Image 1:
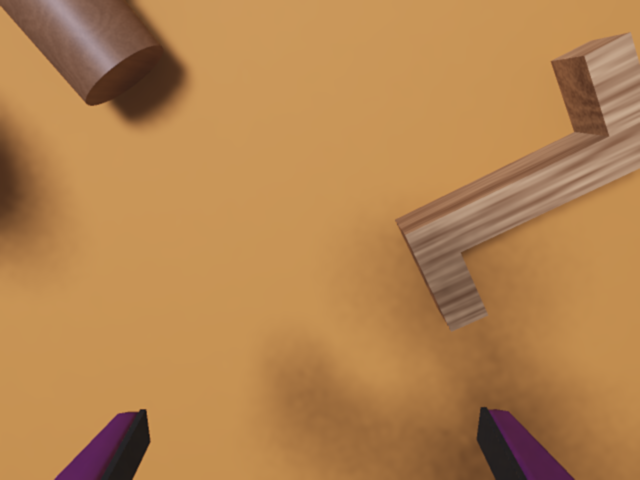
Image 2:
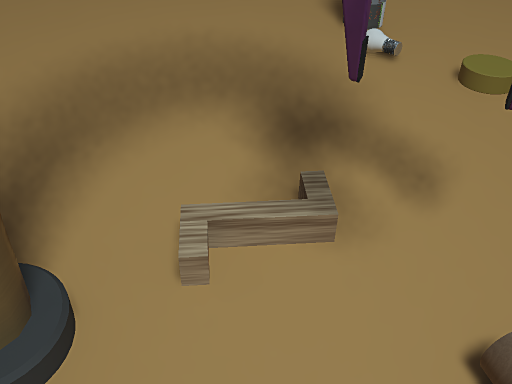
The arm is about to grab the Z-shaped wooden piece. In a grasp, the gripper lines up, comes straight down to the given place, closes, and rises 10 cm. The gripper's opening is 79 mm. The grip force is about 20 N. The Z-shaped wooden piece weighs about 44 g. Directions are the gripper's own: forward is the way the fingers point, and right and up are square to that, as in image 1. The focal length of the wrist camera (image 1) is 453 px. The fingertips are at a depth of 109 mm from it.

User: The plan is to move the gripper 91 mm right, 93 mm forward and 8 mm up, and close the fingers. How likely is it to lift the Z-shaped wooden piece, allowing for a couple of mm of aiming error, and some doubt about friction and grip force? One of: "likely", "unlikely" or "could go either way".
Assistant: unlikely

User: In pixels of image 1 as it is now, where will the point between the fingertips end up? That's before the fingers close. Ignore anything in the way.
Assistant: (522, 260)

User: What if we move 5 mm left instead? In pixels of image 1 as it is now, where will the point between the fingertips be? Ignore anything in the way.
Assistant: (293, 424)

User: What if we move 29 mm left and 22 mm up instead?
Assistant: (186, 342)

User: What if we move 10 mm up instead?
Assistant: (314, 386)

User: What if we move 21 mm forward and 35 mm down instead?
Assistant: (314, 470)

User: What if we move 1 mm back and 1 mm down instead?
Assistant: (314, 430)

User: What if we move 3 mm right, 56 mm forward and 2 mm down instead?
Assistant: (323, 323)

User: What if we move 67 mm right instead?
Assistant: (591, 422)
